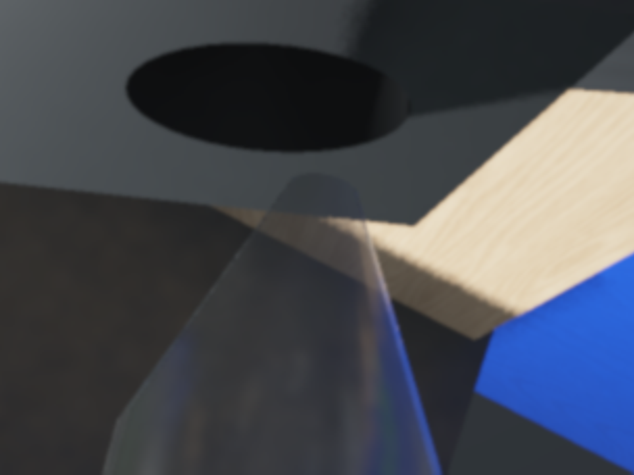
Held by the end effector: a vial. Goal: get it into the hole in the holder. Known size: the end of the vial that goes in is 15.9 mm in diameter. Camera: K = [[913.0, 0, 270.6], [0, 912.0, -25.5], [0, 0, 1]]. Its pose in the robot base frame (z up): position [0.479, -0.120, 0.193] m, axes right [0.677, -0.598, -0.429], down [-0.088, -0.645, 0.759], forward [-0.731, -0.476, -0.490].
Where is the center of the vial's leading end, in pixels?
(323, 189)
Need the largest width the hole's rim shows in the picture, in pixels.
285 px
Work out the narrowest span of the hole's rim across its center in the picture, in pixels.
108 px
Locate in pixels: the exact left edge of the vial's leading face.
(289, 183)
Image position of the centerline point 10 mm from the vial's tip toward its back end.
(293, 368)
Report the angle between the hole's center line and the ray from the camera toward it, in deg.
68°
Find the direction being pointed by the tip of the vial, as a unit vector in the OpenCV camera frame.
[0.19, -0.76, 0.62]
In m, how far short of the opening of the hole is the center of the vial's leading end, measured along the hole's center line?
0.0040 m
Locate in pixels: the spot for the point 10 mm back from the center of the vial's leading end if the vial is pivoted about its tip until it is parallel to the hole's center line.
(315, 377)
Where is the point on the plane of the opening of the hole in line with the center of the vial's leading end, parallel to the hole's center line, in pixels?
(325, 124)
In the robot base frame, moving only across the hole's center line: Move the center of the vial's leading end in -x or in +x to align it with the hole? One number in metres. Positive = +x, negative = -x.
-0.0007
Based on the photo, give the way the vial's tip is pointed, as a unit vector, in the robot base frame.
[-0.26, 0.09, -0.96]
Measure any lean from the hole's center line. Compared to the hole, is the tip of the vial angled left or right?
Right.
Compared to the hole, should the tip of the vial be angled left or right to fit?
Left.
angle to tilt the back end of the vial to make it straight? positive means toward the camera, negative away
-9°
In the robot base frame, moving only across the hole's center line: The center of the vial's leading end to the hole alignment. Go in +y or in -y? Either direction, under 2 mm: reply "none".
+y
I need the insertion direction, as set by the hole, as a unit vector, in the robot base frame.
[-0.24, 0.28, -0.93]
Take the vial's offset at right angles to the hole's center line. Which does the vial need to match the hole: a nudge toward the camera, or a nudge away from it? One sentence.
It needs a nudge toward the camera.
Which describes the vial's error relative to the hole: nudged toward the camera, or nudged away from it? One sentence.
It's nudged away from the camera.
